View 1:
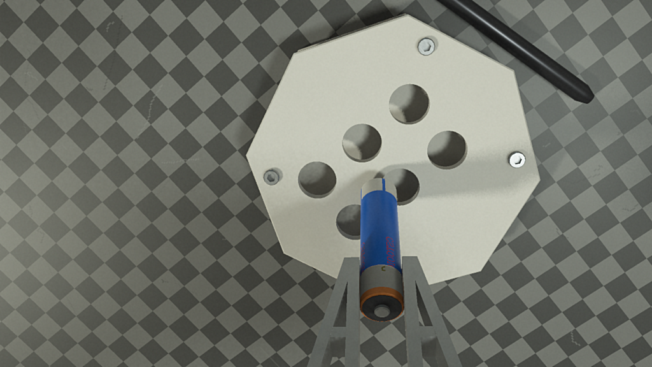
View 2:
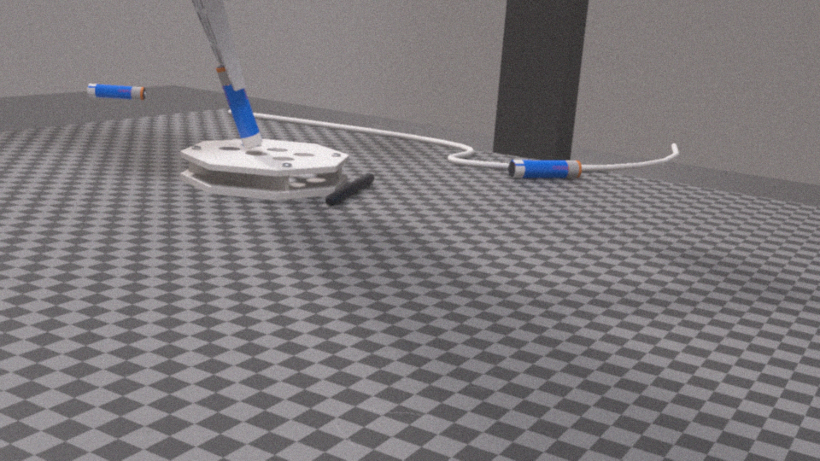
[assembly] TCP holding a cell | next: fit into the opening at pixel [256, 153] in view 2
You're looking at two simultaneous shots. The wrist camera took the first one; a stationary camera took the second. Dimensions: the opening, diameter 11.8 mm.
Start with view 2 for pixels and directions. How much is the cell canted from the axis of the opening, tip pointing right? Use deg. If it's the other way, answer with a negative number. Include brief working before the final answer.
Tip at (253, 145)
30 mm back along its center line: (234, 91)
If it were straight, that would be at (255, 87)
The difference has a component of 20.7 px left
At about 1.97 px/mm, that's 20.7 / 1.97 = 10.5 mm
Its rear end leans asin(10.5 / 30) = 20° that way, so its tip points right
=> 20

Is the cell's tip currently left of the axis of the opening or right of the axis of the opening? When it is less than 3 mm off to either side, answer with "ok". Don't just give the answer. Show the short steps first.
Tip at (253, 145), opening at (256, 153)
Gap along the axis ≈ 3.3 mm
Pushed straight in, it lands at (253, 151)
Its miss has a component of 2.8 px left
Scale that way ≈ 1.94 px/mm
Offset = 2.8 / 1.94 = 1.4 mm
=> ok

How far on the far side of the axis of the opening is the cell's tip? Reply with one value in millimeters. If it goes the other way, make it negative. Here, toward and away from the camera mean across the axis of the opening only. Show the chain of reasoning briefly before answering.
View 2: tip at (253, 145), opening at (256, 153)
View 1: tip at (378, 191), opening at (400, 187)
Let g be the gap along the axis, d the offset away from view 2's camera, and s the offset to the right in view 2
s ≈ -1.4 mm
In view 2 it looks 4.4 mm out along the axis: 0.98 g + 0.18 d = 4.4
In view 1 it looks -6.4 mm across the axis (right is positive): -0.93 d + 0.37 s = -6.4
Solving: g = 3.3 mm, d = 6.3 mm
=> 6.3

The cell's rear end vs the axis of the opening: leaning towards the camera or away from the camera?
towards

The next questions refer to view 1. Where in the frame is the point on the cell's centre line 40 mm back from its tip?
(381, 295)

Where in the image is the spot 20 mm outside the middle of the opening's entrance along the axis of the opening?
(404, 210)

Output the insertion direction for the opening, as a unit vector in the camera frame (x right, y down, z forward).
[0.07, -0.30, 0.95]

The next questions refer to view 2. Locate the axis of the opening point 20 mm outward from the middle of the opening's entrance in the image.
(257, 115)

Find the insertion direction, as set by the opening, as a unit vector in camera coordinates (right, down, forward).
[-0.07, 0.97, 0.25]

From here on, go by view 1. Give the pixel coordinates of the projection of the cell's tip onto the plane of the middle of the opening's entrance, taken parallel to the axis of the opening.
(378, 187)

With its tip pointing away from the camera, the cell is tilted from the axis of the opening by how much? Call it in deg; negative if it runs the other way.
-21
